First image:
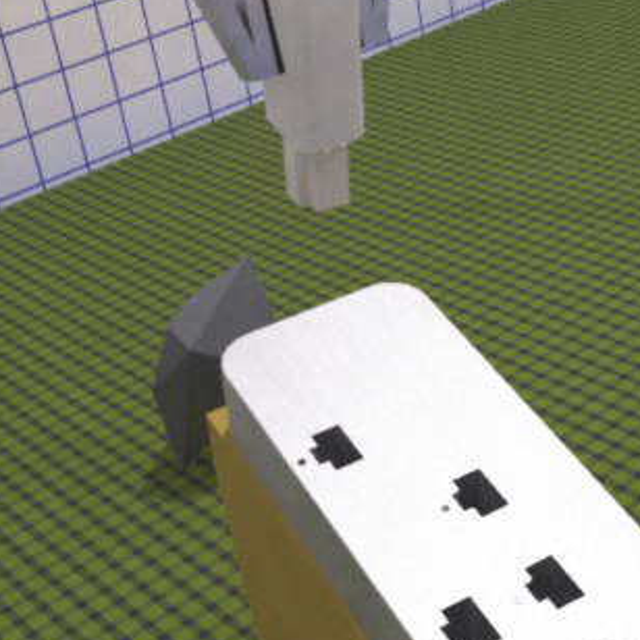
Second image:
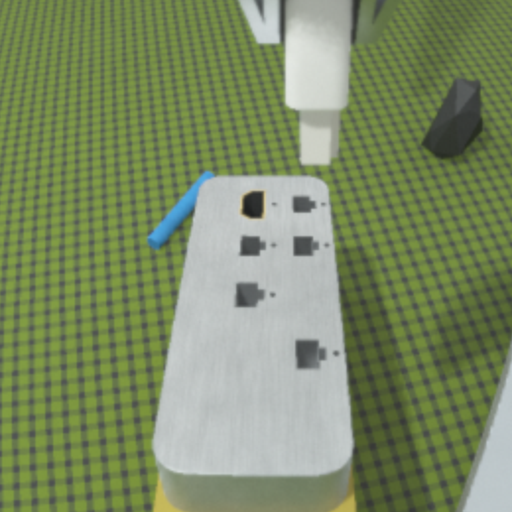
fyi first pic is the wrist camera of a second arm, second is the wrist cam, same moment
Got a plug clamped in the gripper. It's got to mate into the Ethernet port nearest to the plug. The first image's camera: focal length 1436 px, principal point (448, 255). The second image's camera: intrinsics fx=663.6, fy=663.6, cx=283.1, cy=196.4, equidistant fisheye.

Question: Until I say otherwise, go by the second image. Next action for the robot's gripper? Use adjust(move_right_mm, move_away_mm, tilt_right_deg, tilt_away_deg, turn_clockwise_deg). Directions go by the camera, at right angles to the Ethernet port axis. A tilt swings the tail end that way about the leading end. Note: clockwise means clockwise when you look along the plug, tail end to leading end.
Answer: adjust(0.0, 0.1, 0, 0, 0)
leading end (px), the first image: (319, 192)
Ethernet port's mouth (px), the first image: (337, 447)
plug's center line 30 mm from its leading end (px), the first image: (310, 53)
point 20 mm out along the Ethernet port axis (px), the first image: (332, 380)
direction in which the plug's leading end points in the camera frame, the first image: [0.00, 0.77, 0.63]
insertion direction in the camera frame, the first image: [0.00, 0.77, 0.63]
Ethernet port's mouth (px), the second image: (307, 354)
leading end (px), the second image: (314, 153)
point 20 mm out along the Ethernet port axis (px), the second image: (309, 305)
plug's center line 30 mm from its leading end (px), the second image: (317, 33)
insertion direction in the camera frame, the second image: [0.00, 0.84, 0.54]
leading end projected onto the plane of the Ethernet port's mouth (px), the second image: (307, 354)
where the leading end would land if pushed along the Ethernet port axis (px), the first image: (337, 446)
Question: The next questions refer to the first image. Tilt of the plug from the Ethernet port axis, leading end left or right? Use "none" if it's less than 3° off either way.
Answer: none
